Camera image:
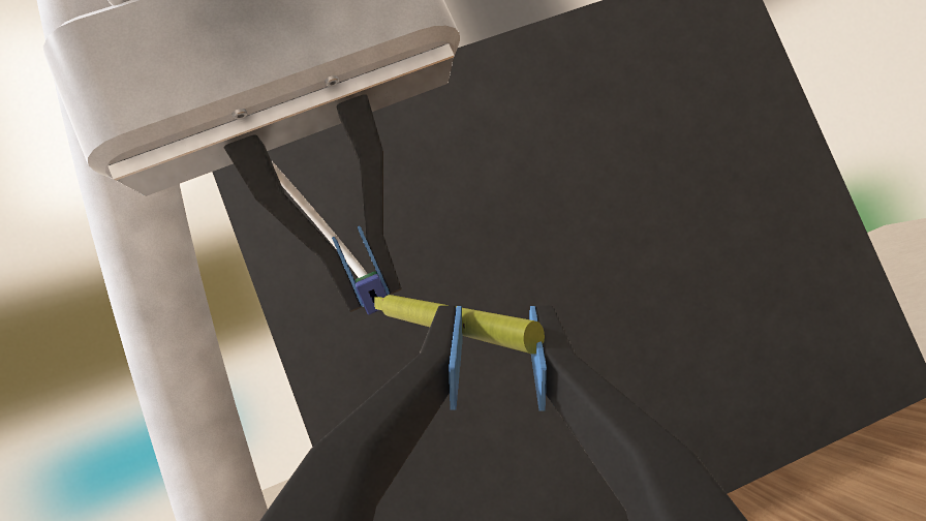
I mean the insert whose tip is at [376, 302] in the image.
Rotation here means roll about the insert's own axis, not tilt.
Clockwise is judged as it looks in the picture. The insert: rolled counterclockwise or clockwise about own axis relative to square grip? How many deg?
Counterclockwise, 3°
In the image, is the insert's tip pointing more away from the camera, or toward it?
Away
